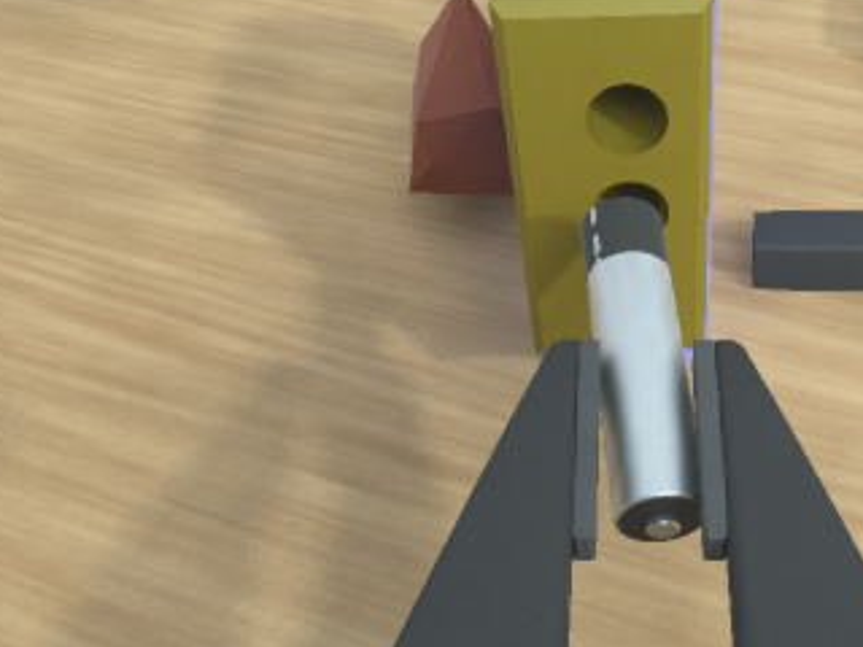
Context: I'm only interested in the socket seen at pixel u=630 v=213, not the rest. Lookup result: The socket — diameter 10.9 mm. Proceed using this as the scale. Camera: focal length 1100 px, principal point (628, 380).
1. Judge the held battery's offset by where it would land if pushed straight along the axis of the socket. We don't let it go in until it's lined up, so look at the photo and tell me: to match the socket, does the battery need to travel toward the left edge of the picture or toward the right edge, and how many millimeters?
Toward the right edge, 1 mm

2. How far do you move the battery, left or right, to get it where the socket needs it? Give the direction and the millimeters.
1 mm right

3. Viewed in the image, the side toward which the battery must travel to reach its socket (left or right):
Right

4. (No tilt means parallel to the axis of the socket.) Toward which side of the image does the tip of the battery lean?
Left

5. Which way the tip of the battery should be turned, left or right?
It should be turned to the right.

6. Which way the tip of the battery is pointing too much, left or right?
It points too much to the left.

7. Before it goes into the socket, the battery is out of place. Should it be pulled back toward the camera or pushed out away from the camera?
Pushed out

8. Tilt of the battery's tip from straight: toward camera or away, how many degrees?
Toward, 7°

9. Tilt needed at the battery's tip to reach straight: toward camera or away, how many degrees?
Away, 7°

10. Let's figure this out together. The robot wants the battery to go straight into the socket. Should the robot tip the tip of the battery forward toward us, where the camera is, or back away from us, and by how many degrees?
Back away from us, 7 degrees.
